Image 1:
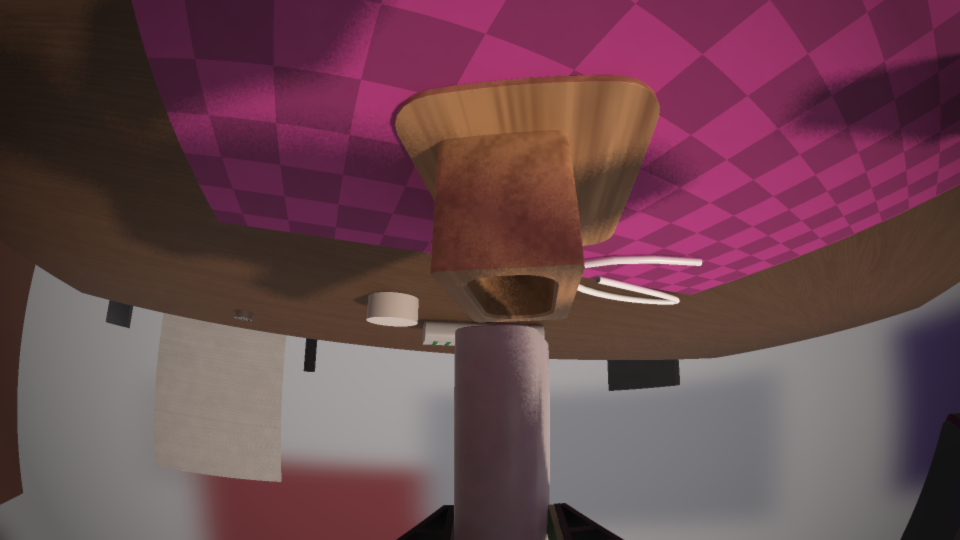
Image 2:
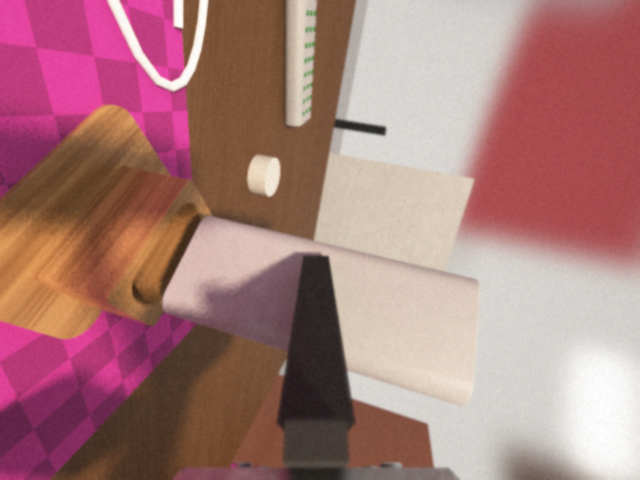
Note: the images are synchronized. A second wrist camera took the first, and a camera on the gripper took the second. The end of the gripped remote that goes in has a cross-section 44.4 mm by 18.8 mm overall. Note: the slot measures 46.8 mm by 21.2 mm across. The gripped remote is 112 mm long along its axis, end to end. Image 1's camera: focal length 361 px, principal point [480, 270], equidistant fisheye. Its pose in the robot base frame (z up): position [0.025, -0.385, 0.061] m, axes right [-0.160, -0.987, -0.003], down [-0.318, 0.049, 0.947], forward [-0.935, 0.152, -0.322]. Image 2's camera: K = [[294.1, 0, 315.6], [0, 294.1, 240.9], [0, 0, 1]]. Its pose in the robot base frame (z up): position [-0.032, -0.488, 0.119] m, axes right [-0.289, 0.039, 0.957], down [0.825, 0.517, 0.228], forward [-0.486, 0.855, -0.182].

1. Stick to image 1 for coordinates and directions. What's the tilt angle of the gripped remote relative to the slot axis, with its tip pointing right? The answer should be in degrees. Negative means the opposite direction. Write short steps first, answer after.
Tip at [508, 338]
50 mm back along its center line: [508, 520]
If it were straight, that would be at [508, 520]
The difference has a component of 0.0 px left
At about 3.8 px/mm, that's 0.0 / 3.8 = 0.0 mm
Its rear end leans asin(0.0 / 50) = 0° that way
Answer: 0
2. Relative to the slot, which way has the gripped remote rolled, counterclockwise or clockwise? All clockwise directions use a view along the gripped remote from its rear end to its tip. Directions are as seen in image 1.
counterclockwise
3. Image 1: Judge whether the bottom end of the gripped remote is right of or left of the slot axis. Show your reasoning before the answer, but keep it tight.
Tip at [508, 338], slot at [515, 302]
Gap along the axis ≈ 10.5 mm
Pushed straight in, it lands at [507, 300]
Its miss has a component of 7.3 px left
Scale that way ≈ 3.62 px/mm
Offset = 7.3 / 3.62 = 2.0 mm
Answer: left
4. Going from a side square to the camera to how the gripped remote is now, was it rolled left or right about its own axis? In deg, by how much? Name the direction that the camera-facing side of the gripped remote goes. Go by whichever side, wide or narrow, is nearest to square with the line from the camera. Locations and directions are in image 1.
11 degrees left
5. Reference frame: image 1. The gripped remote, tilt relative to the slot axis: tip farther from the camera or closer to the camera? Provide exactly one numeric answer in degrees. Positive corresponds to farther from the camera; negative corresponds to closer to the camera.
0
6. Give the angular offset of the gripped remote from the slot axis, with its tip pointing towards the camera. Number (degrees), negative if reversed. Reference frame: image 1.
0
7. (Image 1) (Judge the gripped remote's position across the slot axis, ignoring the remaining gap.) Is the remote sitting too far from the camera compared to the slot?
No
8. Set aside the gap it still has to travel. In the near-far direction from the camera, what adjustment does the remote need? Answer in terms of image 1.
Move it farther from the camera.
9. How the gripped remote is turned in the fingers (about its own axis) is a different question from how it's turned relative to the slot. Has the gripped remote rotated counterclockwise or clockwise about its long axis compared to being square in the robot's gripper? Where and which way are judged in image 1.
counterclockwise
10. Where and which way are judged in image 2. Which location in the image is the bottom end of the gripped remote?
[193, 263]
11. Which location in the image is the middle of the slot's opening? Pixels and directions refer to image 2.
[172, 252]
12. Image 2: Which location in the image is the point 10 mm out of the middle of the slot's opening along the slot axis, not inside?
[192, 257]
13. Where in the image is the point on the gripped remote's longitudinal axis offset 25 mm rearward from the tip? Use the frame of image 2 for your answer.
[246, 278]
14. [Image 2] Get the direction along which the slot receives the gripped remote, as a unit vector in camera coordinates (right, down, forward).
[-0.96, -0.23, 0.18]
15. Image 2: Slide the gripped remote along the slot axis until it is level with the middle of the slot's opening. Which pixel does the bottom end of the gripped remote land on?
[172, 258]
